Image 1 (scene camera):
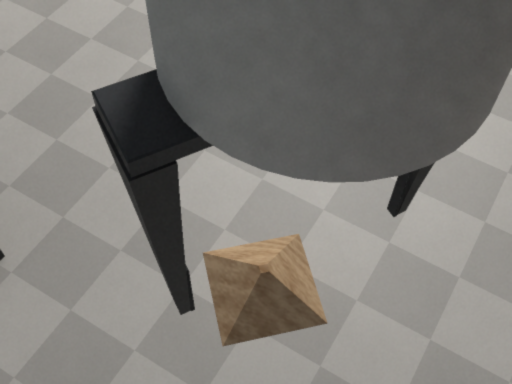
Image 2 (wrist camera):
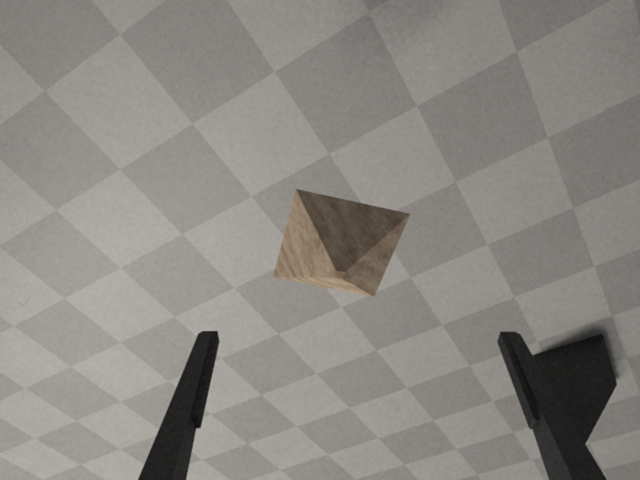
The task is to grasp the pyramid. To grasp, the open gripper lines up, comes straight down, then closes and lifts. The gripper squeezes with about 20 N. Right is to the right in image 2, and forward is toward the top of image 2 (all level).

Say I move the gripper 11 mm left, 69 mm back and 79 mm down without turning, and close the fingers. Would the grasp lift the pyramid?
No

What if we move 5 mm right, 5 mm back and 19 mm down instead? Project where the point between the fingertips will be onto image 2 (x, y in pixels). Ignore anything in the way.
[367, 305]

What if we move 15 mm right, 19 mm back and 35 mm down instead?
[390, 301]
